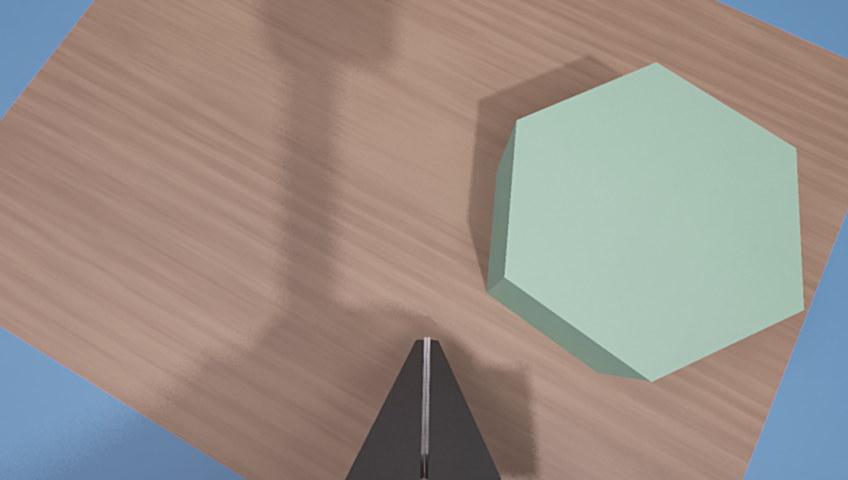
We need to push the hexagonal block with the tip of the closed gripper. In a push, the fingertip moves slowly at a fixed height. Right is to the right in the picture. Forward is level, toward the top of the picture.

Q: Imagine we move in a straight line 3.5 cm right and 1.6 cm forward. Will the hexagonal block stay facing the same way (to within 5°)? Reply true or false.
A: true

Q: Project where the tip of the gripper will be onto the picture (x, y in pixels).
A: (547, 290)
